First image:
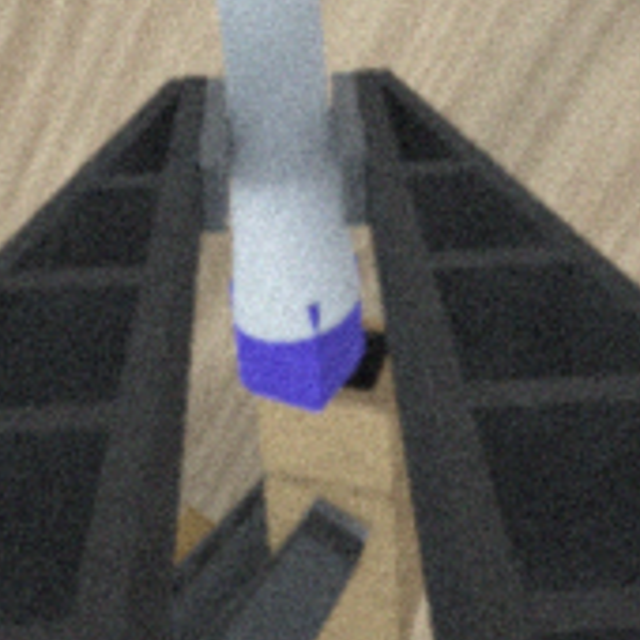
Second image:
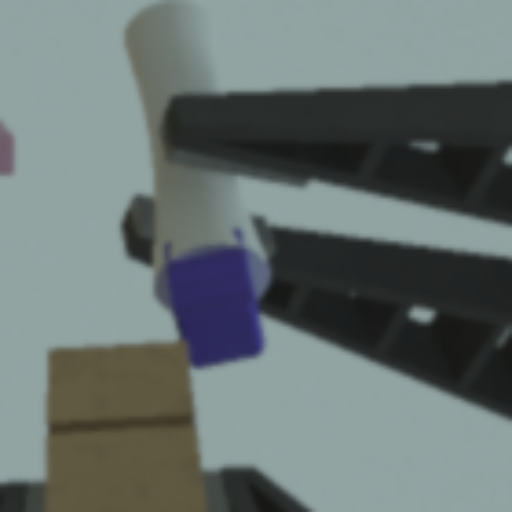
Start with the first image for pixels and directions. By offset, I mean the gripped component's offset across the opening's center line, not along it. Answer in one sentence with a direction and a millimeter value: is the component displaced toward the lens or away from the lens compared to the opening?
It is displaced 10 mm toward the lens.

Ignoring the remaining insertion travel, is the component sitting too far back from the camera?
No.

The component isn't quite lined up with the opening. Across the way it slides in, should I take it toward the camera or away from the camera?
away

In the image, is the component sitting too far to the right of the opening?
No

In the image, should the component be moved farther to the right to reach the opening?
Yes

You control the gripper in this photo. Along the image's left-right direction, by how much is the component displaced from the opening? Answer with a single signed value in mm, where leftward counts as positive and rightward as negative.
+4 mm

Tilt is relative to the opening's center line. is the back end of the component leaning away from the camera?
yes

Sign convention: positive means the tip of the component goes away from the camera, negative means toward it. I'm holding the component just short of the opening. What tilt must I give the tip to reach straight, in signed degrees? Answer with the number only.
2

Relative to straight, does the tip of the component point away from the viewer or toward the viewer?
toward

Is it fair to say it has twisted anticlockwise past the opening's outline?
No

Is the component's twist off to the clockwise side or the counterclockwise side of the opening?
clockwise

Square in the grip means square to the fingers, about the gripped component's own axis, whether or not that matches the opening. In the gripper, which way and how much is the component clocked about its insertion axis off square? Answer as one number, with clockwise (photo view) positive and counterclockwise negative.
31°

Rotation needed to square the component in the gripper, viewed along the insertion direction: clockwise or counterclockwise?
Counterclockwise
